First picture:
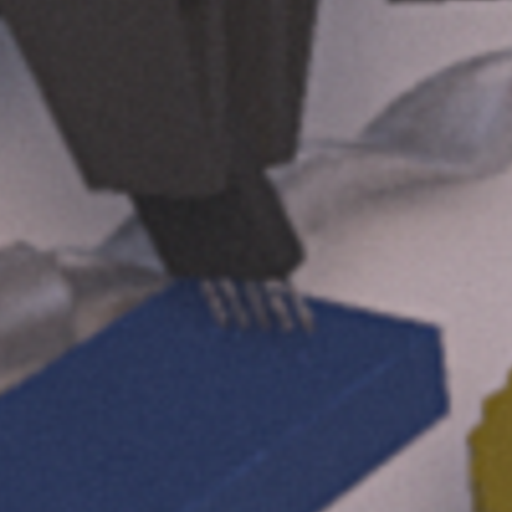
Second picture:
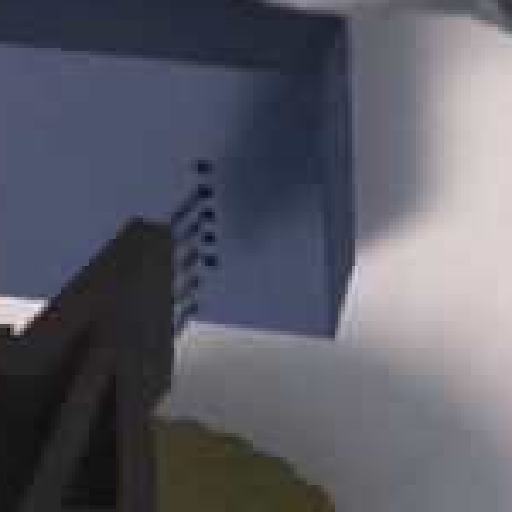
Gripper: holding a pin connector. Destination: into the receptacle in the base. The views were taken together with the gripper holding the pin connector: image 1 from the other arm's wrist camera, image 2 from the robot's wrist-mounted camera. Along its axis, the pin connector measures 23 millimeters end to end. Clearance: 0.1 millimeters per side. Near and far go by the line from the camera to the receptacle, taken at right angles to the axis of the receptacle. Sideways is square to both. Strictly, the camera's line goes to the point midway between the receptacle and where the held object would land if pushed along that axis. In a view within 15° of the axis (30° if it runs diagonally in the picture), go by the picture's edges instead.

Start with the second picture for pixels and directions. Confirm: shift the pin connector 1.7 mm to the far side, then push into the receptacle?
No. That move goes the wrong way. Swing the pin connector's back end 15 deg right and 6 deg to the far side, pivoting on its leading end. Shift the pin connector 1.7 mm to the near side. Then guide it straight in.
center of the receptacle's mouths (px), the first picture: (256, 345)
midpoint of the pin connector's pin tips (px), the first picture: (266, 326)
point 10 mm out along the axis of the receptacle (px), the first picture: (241, 242)
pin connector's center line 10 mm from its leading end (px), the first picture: (220, 232)
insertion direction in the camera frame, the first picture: [0.12, 0.86, 0.49]
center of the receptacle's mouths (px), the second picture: (207, 215)
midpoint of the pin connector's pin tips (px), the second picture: (196, 252)
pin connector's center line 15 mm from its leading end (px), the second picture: (87, 377)
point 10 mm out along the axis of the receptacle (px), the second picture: (165, 315)
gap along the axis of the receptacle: 2.3 mm
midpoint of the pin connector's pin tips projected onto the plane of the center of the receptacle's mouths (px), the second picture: (205, 230)
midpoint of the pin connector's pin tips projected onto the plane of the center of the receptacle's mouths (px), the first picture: (269, 350)
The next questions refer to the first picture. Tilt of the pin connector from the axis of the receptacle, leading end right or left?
right
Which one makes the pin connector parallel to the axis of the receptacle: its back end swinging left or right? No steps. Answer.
right
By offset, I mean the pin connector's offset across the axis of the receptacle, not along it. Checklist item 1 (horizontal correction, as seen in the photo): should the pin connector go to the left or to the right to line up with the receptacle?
Left
